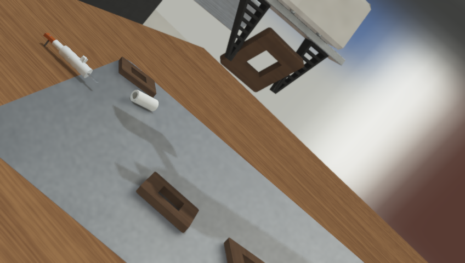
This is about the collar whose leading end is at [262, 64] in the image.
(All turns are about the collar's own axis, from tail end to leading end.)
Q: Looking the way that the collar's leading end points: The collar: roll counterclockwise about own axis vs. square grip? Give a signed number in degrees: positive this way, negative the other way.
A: 5

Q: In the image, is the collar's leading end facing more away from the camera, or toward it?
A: Toward

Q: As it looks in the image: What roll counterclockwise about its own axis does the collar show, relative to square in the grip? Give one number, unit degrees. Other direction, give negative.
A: -5

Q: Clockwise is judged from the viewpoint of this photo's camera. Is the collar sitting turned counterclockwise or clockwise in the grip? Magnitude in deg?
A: 5° clockwise
